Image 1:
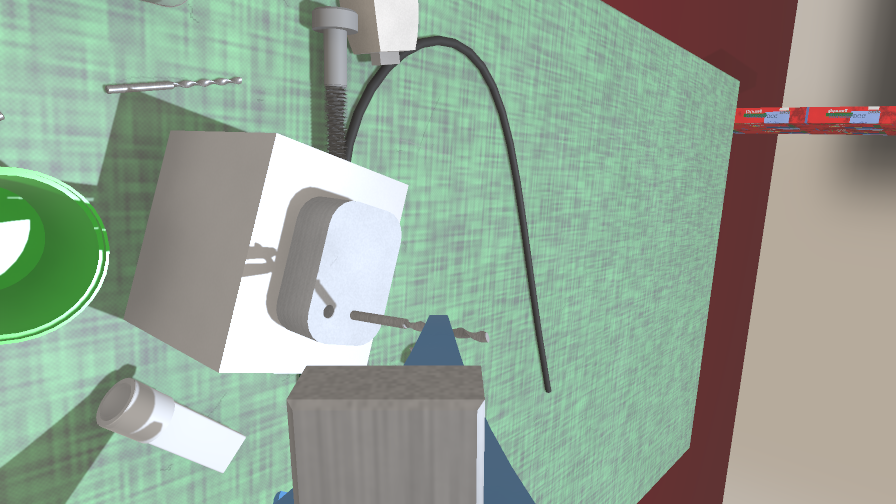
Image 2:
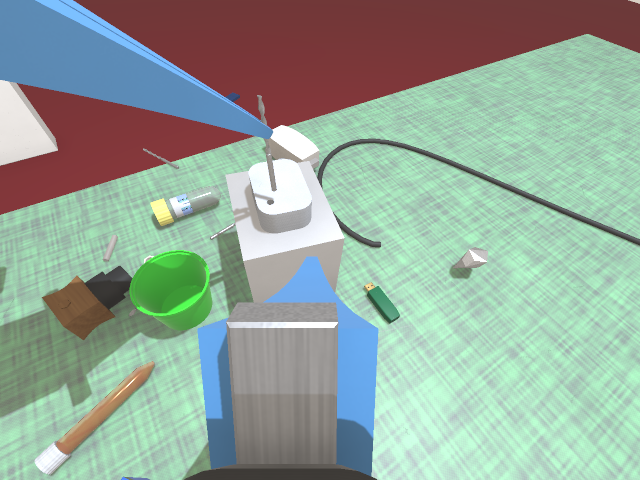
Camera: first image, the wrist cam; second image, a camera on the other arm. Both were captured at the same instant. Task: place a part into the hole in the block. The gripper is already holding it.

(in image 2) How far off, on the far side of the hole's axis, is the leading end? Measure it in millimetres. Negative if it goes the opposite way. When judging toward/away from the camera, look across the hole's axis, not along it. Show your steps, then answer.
Image 2: leading end at [274, 190], hole at [270, 201]
Image 1: leading end at [352, 315], hole at [329, 311]
Let g be the gap along the axis, d the offset away from image 2's camera, and s the offset to the right in image 2
s ≈ 3.2 mm
In image 2 it looks 7.1 mm out along the axis: 0.7 g + 0.71 d - 0.01 s = 7.1
In image 1 it looks -1.6 mm across the axis (down is positive): -1.0 d - 0.02 s = -1.6
Solving: g = 8.6 mm, d = 1.5 mm
So: +1.5

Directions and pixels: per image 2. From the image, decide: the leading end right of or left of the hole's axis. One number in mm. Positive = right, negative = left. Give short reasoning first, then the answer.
Leading end at [274, 190], hole at [270, 201]
Gap along the axis ≈ 8.6 mm
Pushed straight in, it lands at [275, 199]
Its miss has a component of 5.0 px right
Scale that way ≈ 1.57 px/mm
Offset = 5.0 / 1.57 = 3.2 mm
So: +3.2

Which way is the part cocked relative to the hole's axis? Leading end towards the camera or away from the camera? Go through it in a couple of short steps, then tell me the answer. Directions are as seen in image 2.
Leading end at [274, 190]
50 mm back along its center line: [261, 112]
If it were straight, that would be at [267, 116]
The difference has a component of 5.5 px away from the camera
At about 1.09 px/mm, that's 5.5 / 1.09 = 5.0 mm
Its back end leans asin(5.0 / 50) = 6° that way, so its leading end points towards the camera
So: towards

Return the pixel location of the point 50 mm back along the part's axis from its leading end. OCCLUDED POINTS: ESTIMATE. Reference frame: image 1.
[464, 333]

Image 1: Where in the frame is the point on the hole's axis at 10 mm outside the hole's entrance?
[347, 318]

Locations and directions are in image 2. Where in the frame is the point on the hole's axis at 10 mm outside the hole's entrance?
[269, 190]

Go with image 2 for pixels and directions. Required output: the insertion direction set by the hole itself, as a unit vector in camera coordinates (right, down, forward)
[-0.05, 0.61, 0.79]

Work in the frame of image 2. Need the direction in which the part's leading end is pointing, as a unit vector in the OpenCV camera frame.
[0.02, 0.68, 0.73]

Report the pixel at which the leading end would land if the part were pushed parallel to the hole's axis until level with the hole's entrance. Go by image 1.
[337, 309]
